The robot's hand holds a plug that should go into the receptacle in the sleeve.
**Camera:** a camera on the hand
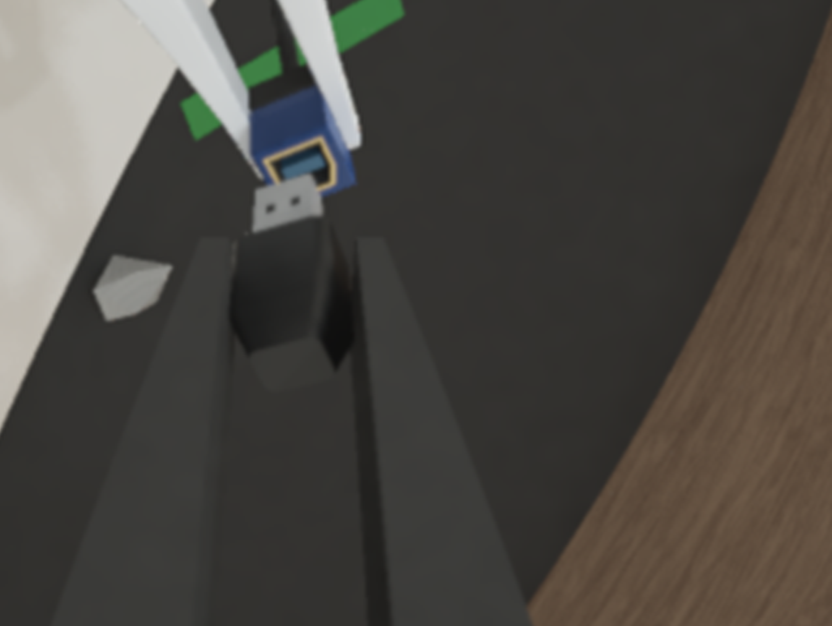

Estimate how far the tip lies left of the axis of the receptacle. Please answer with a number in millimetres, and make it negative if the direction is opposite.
2.2

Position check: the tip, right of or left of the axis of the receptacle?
Left

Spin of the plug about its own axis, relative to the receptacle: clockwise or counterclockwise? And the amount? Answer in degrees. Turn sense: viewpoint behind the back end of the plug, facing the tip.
Clockwise, 3°

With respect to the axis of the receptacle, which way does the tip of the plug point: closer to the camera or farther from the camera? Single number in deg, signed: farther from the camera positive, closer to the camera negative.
1
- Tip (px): (292, 201)
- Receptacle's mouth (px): (303, 170)
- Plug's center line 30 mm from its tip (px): (292, 357)
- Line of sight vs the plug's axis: 35°
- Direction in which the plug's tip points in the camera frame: [0.00, -0.60, 0.80]
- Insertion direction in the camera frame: [-0.06, -0.61, 0.79]
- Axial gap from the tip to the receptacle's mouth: 11.6 mm
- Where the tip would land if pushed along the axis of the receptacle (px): (287, 156)
